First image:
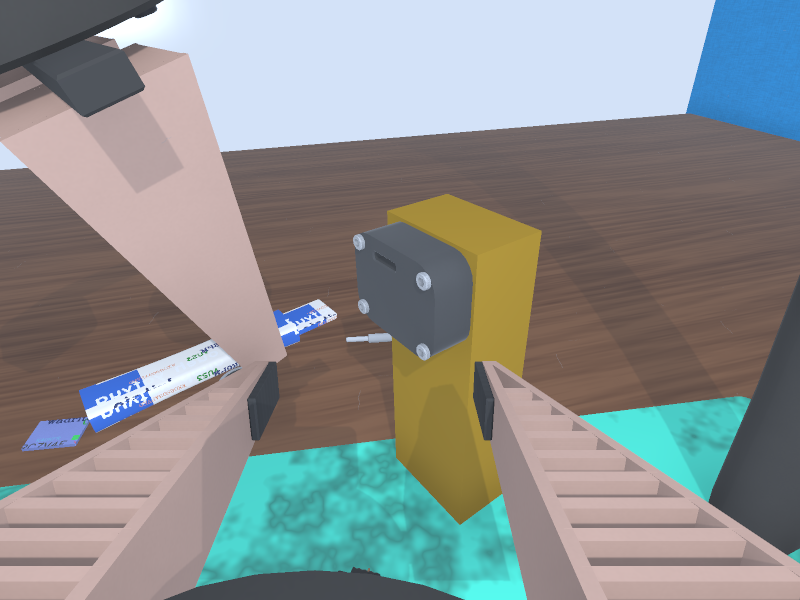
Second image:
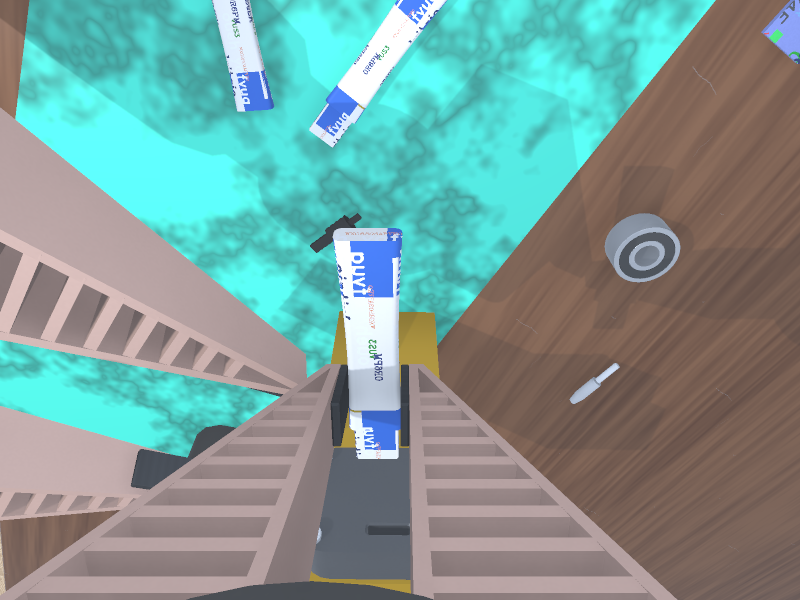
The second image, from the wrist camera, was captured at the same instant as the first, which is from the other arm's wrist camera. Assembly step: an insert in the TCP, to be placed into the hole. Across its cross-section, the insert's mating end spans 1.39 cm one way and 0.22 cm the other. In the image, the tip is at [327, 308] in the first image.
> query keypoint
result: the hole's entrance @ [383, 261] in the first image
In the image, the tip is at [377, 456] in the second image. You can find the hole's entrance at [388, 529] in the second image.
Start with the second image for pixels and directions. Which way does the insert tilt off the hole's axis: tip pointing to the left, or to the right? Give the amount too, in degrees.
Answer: right, 1 deg

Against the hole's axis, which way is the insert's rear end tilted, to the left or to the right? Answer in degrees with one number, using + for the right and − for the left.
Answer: -1

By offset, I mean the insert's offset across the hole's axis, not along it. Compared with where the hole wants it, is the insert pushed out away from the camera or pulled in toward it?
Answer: Pushed out

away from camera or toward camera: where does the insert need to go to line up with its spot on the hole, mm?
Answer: toward camera, 9 mm

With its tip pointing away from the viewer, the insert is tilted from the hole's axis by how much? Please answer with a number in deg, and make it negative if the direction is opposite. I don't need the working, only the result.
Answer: -2
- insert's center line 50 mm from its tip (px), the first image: [195, 364]
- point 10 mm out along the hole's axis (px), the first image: [362, 268]
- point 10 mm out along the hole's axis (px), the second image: [388, 513]
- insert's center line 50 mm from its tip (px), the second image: [372, 338]
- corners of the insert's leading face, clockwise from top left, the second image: [358, 453], [397, 453], [397, 458], [357, 458]
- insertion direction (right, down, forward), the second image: [-0.02, 0.80, 0.60]
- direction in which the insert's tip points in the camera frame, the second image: [0.00, 0.82, 0.57]
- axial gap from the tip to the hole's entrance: 29 mm
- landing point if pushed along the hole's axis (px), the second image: [378, 505]
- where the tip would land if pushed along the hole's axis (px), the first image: [390, 284]
